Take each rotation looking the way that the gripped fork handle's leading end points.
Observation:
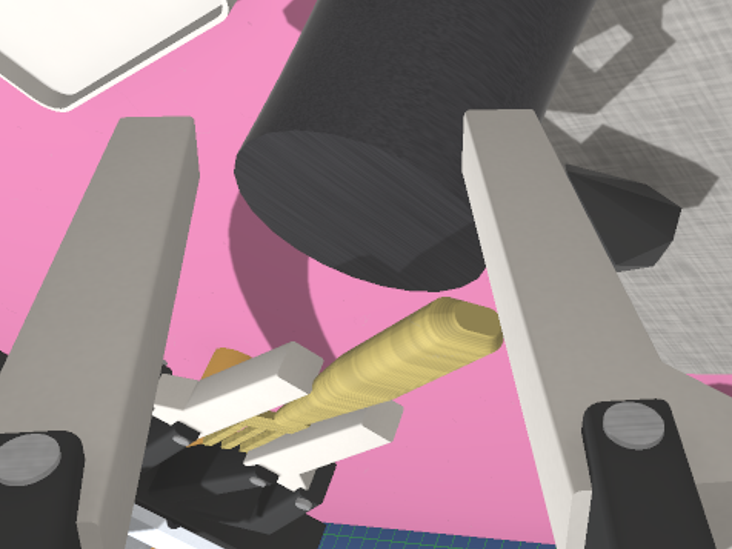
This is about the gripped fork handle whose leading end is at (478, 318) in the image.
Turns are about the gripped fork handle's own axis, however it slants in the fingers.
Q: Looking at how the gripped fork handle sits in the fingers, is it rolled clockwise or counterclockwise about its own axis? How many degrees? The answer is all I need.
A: 16° clockwise
